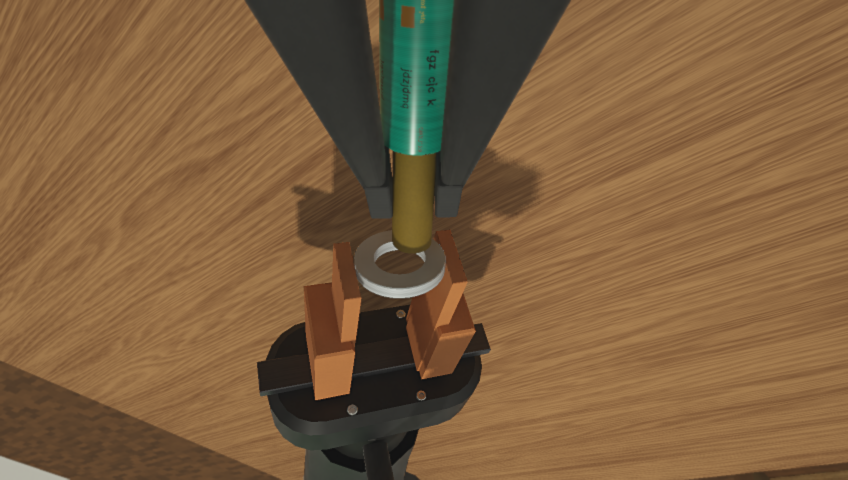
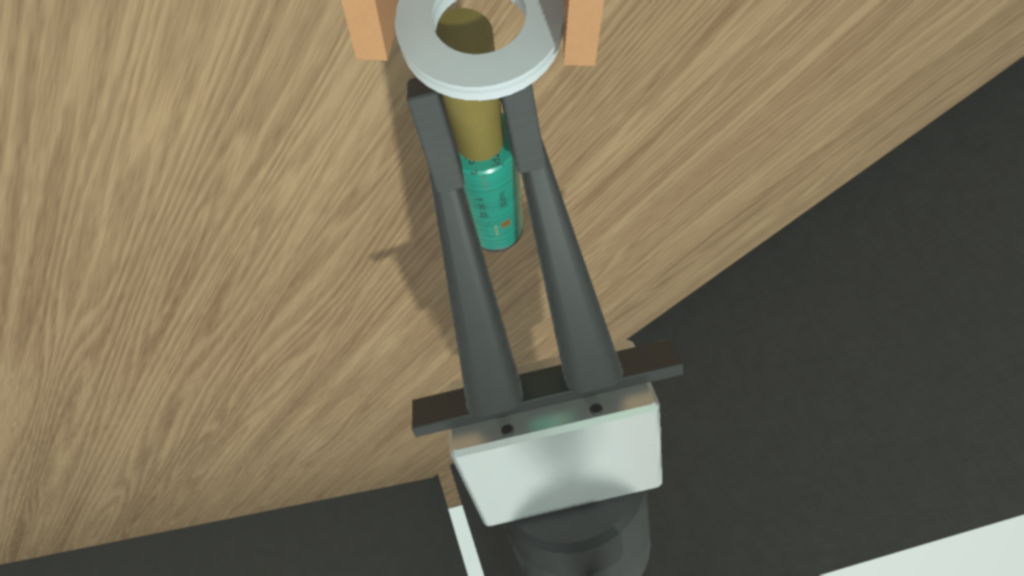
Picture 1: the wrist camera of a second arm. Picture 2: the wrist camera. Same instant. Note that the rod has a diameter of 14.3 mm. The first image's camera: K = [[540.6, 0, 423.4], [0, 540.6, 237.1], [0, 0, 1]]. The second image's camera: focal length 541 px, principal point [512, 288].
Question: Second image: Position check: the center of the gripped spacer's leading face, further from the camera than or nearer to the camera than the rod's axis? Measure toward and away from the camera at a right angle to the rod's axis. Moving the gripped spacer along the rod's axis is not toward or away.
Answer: nearer

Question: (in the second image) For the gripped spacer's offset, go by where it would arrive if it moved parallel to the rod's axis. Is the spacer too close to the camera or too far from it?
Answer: Too close

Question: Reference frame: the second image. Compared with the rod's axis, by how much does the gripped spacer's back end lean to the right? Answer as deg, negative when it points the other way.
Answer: -1
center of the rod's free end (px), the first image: [411, 241]
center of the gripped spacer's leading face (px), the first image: [399, 257]
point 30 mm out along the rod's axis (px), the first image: [409, 300]
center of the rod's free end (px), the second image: [460, 35]
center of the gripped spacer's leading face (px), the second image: [481, 30]
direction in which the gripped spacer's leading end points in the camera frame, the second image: [0.05, 0.28, 0.96]
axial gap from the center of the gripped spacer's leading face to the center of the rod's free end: 4.4 mm
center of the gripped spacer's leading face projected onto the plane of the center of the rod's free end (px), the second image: [483, 45]
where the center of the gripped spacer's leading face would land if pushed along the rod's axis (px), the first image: [399, 247]
